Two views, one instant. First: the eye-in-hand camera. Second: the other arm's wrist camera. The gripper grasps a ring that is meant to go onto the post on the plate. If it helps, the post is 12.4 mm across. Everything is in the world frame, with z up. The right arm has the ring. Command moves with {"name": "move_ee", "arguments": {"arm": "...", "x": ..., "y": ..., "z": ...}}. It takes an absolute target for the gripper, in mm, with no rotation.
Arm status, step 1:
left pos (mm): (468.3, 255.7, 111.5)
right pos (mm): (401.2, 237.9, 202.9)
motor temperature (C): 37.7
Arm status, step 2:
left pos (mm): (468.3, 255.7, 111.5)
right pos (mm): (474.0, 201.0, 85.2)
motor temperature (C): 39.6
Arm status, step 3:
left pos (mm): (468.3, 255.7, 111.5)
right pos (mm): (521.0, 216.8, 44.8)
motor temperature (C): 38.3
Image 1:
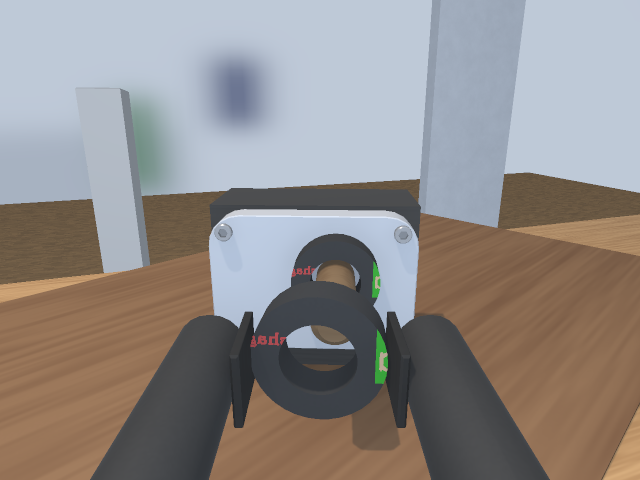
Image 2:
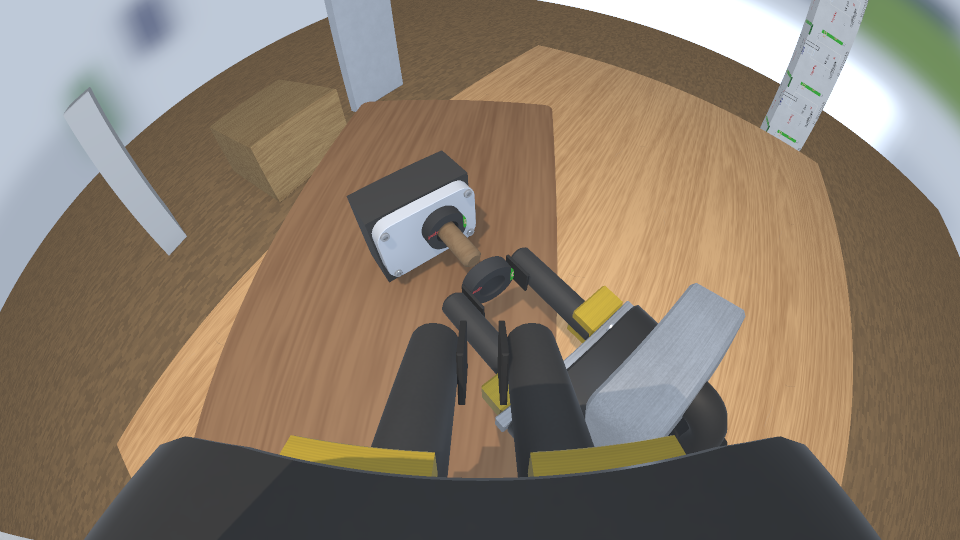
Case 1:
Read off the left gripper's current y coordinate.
255.7
